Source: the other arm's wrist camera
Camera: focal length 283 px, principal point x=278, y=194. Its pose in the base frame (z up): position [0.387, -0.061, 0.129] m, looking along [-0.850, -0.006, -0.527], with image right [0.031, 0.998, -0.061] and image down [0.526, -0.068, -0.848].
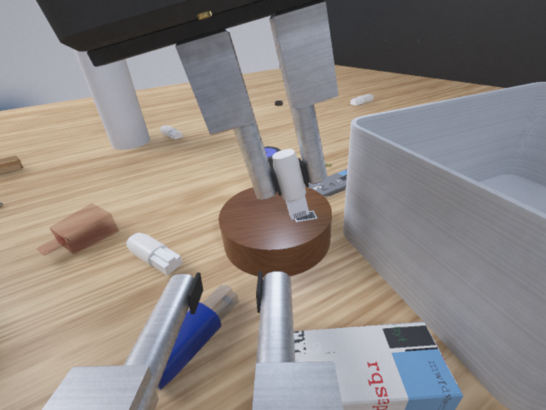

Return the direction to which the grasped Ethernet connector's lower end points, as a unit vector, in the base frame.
[0.02, 0.19, -0.98]
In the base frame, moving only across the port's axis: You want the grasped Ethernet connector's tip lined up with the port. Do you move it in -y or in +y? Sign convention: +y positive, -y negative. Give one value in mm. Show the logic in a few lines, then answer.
Move right ≈ 3.5 mm, along [0.09, 1.00, 0.00]
Move away from the camera ≈ 0.0 mm, along [-1.00, 0.09, 0.00]
y: 3.5 × 1.0 + 0.0 × 0.09 = 3.5 mm
Final answer: 3.5
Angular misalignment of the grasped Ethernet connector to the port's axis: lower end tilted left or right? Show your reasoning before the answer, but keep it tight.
Lower end at x=299, y=214
30 mm back along its center line: x=288, y=173
If it were straight, that would be at x=298, y=172
The difference has a component of 9.8 px left
At about 1.74 px/mm, that's 9.8 / 1.74 = 5.6 mm
Its back end leans asin(5.6 / 30) = 11° that way, so its lower end points right
Final answer: right
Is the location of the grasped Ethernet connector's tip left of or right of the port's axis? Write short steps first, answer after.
Lower end at x=299, y=214, port at x=304, y=216
Gap along the axis ≈ 1.3 mm
Pushed straight in, it lands at x=299, y=216
Its miss has a component of 5.6 px left
Scale that way ≈ 1.59 px/mm
Offset = 5.6 / 1.59 = 3.5 mm
Final answer: left
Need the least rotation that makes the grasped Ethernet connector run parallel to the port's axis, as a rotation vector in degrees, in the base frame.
[-11, 1, 0]
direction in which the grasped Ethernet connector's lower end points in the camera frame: [0.25, 0.83, 0.50]
